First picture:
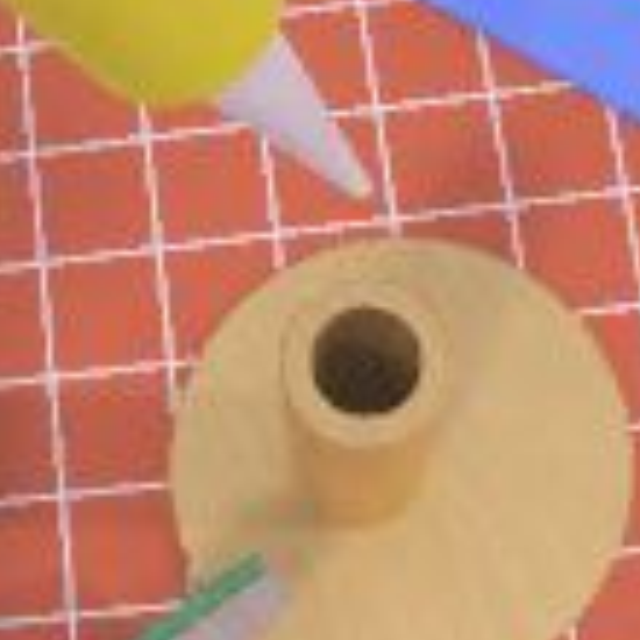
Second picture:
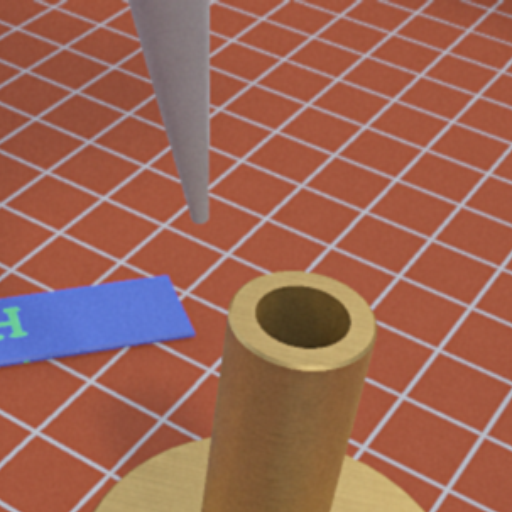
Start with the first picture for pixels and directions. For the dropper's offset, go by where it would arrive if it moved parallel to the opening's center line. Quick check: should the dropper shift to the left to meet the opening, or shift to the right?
It should shift to the right.
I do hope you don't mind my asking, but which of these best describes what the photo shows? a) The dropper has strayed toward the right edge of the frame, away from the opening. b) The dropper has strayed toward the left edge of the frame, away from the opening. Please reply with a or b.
b
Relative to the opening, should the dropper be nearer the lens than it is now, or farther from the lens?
Nearer
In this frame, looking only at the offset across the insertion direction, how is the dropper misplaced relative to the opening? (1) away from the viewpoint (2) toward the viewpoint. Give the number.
1
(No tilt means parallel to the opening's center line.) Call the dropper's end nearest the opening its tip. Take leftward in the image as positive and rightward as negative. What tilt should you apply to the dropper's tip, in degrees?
17°
